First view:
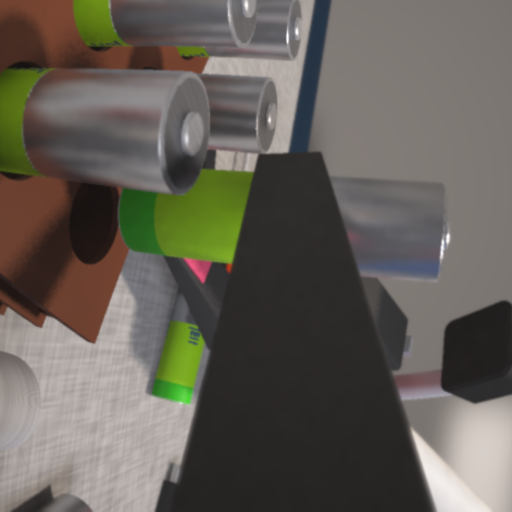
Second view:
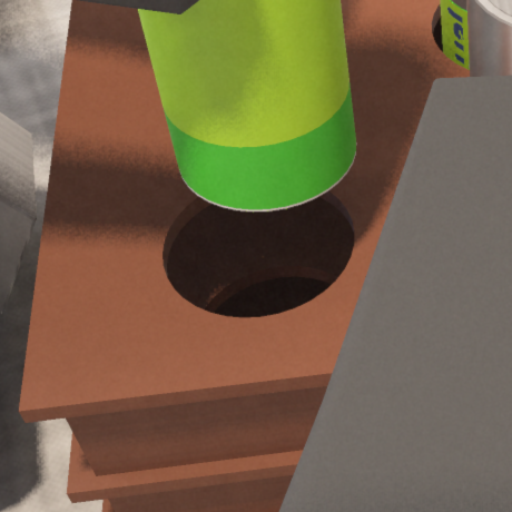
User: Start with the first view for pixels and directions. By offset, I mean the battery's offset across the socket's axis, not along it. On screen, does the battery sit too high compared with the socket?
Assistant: Yes
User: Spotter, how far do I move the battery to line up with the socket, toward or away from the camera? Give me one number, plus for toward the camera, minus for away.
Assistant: -0.9 mm
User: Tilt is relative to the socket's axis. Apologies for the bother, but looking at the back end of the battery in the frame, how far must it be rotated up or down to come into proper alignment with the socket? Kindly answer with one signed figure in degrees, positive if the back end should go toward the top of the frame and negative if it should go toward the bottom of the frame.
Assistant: -3°
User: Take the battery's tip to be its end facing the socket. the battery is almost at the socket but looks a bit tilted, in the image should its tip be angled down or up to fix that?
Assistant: its tip should be angled up.
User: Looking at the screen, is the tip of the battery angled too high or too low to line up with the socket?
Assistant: Too low
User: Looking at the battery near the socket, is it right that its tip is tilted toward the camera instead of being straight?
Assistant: No
